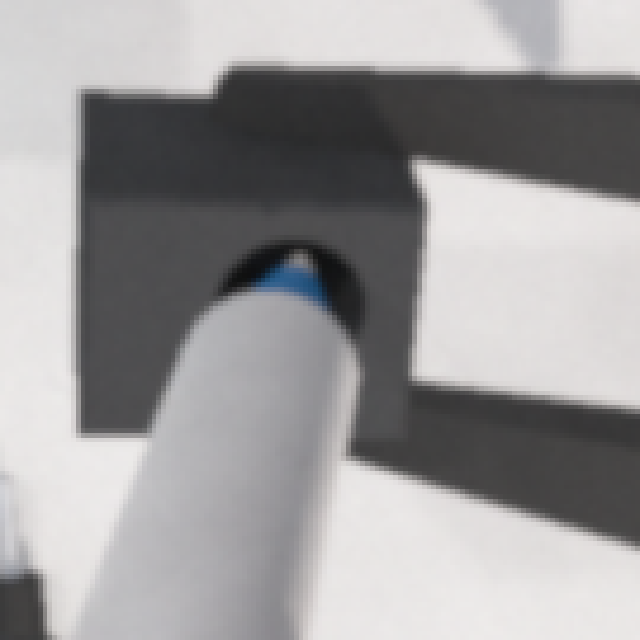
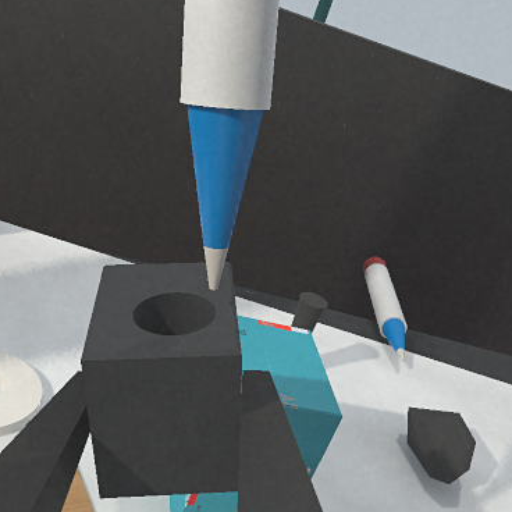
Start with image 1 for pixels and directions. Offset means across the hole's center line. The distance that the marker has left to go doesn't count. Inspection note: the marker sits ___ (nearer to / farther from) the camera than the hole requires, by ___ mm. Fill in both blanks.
Nearer to, 8 mm

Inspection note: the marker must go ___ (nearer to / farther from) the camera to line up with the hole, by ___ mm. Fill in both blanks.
Farther from, 8 mm

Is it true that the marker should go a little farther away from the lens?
Yes

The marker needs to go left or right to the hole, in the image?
Left

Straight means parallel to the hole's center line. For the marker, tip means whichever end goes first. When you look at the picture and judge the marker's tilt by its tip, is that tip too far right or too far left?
The tip is too far right.

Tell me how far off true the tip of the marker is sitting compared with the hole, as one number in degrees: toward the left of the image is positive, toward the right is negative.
-9°

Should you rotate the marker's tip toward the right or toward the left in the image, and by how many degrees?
Toward the left, 9°

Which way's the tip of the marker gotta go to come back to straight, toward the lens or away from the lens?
Toward

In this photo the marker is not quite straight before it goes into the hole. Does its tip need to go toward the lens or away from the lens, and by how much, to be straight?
Toward the lens, 8°

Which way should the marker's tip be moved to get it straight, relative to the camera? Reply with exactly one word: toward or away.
toward
